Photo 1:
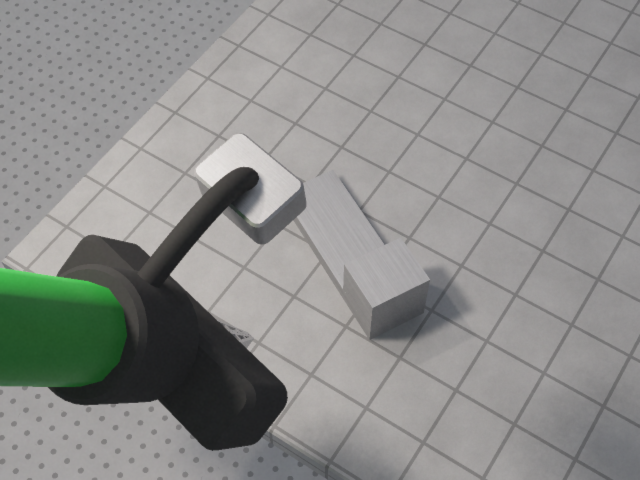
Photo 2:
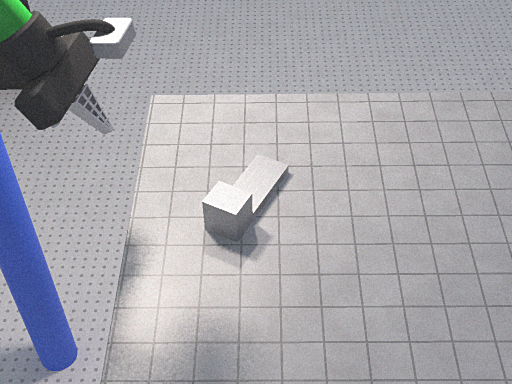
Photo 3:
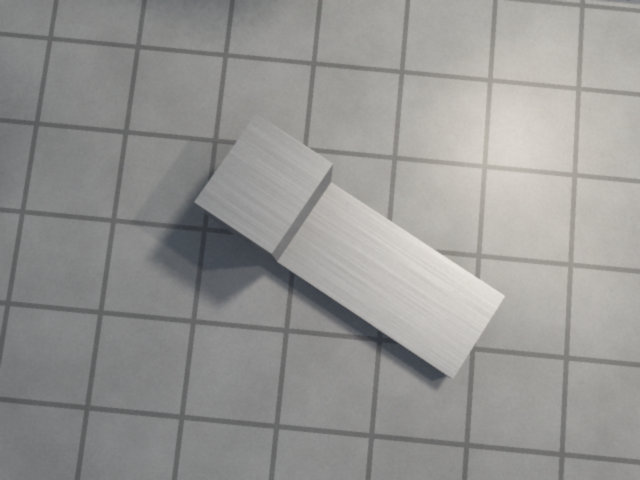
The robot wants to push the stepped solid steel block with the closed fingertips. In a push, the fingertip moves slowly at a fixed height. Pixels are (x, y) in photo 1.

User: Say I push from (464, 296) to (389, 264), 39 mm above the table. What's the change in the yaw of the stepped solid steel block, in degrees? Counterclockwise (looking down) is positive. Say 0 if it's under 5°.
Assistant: -7
